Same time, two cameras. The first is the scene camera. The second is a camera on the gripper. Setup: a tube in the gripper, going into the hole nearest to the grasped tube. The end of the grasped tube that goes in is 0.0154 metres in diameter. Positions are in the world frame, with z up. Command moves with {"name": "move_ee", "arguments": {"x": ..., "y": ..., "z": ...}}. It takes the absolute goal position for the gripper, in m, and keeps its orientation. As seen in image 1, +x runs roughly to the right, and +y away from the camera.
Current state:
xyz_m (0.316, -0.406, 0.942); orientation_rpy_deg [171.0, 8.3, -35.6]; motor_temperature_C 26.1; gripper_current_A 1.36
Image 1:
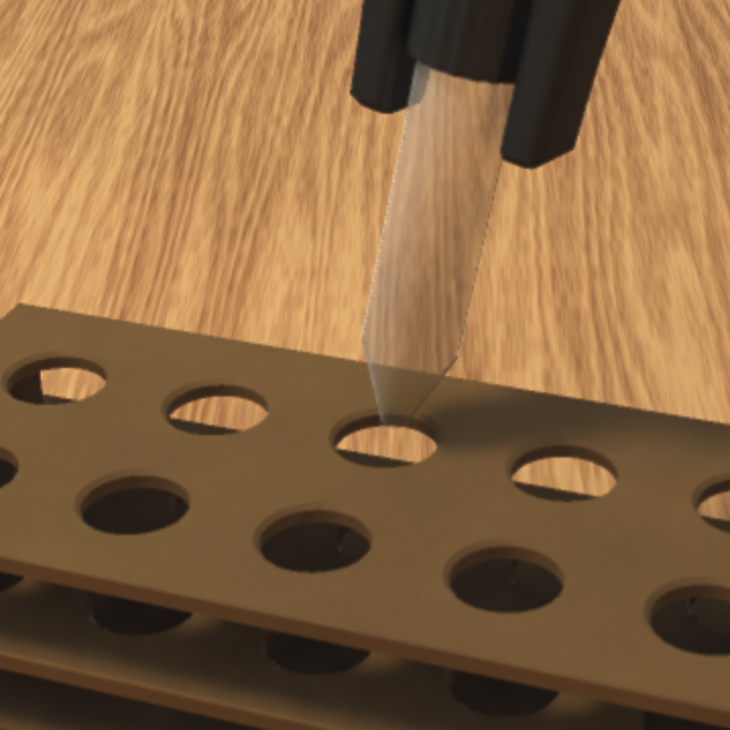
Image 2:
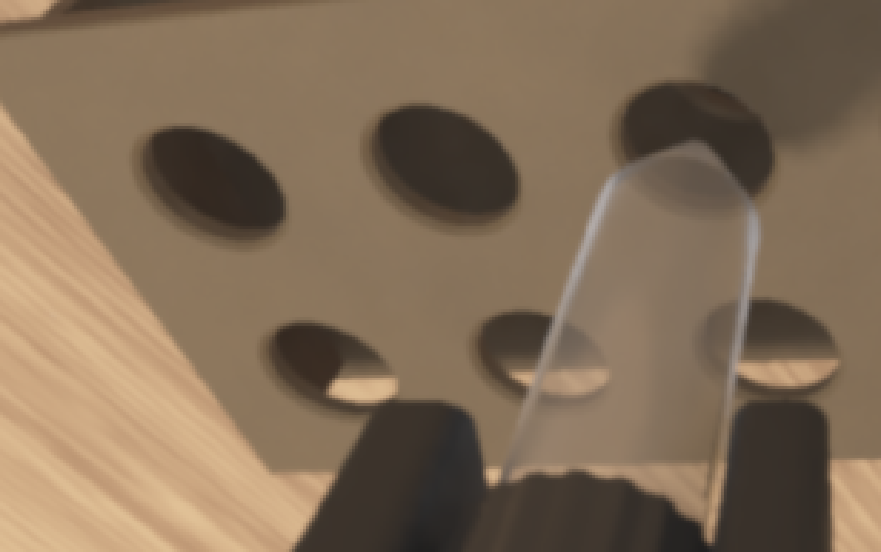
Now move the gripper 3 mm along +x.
{"name": "move_ee", "arguments": {"x": 0.319, "y": -0.406, "z": 0.942}}
